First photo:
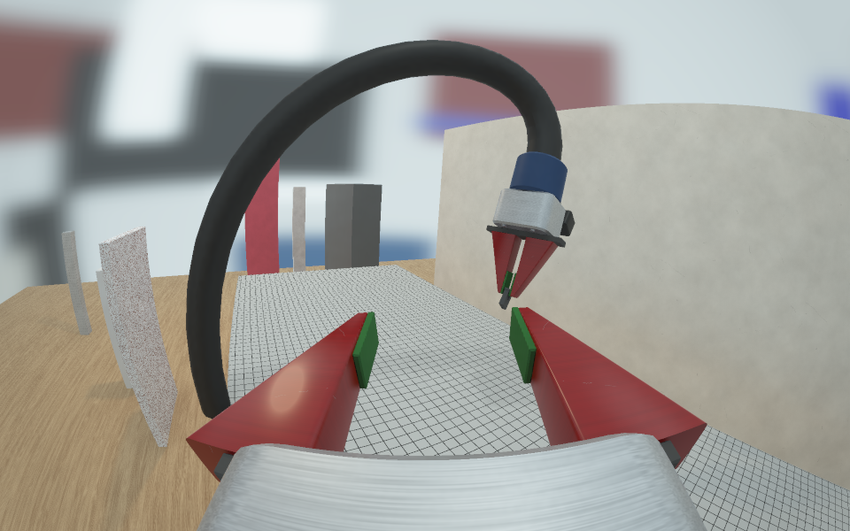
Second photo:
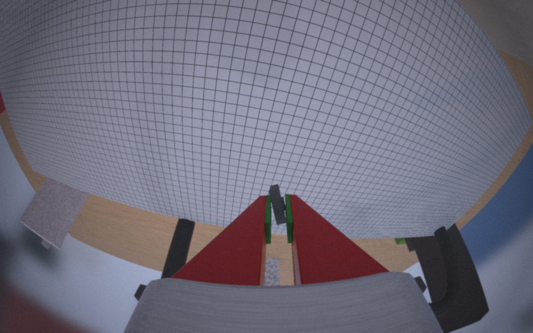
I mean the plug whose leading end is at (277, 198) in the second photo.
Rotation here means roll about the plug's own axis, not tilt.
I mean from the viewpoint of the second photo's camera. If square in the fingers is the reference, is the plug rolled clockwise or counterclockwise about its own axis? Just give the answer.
Counterclockwise
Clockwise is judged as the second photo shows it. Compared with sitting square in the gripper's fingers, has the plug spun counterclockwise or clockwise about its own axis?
Counterclockwise
